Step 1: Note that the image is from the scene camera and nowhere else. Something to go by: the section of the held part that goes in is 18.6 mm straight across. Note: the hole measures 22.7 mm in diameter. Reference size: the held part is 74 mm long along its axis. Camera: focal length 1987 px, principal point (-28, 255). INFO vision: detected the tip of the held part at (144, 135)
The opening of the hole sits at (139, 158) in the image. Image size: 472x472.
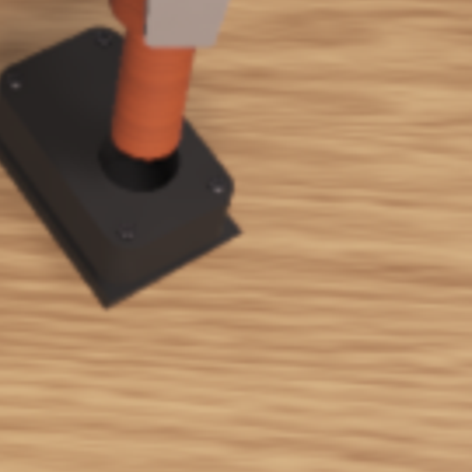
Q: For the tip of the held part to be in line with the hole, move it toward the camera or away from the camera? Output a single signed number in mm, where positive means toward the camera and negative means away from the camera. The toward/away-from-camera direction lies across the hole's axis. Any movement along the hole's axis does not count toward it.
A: -1

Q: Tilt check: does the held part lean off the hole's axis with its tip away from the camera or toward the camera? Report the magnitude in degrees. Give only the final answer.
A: toward, 9°

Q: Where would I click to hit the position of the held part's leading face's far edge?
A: (149, 113)

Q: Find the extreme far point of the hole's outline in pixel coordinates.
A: (146, 125)

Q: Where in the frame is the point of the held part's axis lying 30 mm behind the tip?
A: (157, 56)

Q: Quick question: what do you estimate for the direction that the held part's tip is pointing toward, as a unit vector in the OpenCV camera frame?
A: [-0.04, 0.63, 0.77]

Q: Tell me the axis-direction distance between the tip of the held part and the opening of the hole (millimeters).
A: 13 mm

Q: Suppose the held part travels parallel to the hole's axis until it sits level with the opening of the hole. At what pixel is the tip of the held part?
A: (139, 160)
